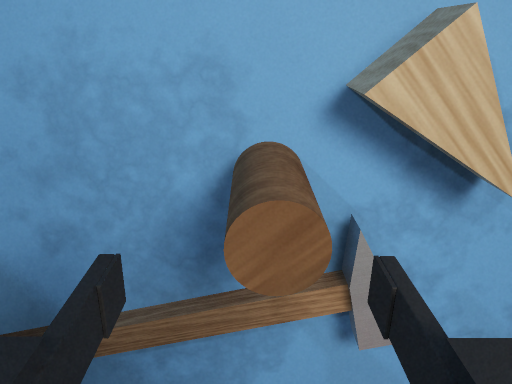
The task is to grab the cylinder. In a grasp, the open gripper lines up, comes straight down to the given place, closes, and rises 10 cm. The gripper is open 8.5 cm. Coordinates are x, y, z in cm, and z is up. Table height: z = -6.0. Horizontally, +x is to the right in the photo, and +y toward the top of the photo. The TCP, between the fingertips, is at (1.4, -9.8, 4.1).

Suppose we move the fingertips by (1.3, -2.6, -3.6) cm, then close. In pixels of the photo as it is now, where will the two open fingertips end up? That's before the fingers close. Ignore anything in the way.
(183, 281) and (371, 282)

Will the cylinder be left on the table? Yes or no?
Yes

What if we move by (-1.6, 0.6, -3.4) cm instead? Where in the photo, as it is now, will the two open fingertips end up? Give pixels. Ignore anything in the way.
(107, 220) and (311, 222)

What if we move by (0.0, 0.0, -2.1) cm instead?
(139, 247) and (355, 249)

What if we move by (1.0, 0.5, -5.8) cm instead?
(180, 200) and (359, 202)

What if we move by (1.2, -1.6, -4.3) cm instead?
(182, 255) and (367, 256)

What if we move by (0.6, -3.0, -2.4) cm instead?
(162, 305) and (361, 306)
